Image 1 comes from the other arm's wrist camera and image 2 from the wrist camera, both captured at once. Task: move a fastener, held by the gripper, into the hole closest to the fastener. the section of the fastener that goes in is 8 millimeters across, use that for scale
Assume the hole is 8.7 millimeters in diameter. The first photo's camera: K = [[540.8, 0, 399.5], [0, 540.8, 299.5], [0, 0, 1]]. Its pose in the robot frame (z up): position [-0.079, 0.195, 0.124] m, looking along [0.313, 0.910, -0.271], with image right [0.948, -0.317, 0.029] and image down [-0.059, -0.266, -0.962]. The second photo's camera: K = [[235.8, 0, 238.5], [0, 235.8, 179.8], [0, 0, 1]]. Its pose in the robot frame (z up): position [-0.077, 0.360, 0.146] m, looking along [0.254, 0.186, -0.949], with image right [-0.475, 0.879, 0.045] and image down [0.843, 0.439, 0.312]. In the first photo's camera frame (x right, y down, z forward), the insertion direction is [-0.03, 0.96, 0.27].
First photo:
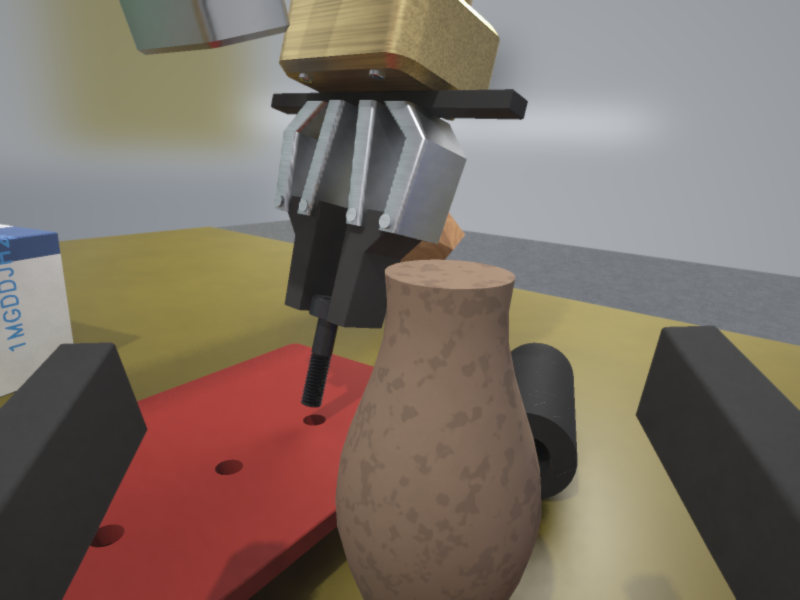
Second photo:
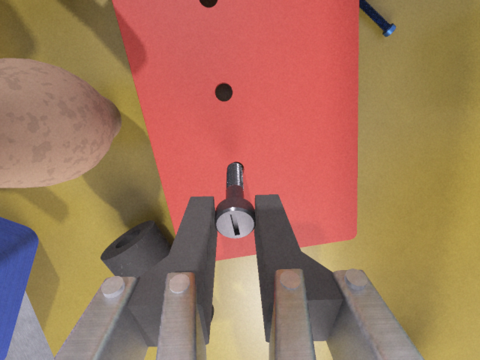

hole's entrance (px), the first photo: (314, 419)
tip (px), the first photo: (310, 404)
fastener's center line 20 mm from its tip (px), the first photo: (321, 352)
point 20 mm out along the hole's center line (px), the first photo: (313, 371)
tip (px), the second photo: (234, 169)
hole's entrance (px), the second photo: (236, 169)
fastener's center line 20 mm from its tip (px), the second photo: (234, 192)
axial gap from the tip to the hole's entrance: 7.8 mm
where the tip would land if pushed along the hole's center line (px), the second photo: (234, 165)
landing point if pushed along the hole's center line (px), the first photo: (311, 423)
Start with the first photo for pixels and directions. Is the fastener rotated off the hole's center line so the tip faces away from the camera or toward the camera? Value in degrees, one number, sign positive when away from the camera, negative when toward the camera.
-8
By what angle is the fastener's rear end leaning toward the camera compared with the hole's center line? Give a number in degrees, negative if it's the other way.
-8
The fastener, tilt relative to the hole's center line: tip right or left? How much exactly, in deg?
left, 12°
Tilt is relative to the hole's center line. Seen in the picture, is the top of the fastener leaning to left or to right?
right
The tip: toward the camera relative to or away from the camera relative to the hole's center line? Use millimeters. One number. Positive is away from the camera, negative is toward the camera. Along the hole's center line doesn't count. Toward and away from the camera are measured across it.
-2.4
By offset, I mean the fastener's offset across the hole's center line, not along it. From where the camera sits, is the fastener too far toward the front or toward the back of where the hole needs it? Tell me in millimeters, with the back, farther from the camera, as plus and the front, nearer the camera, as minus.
-2.4 mm
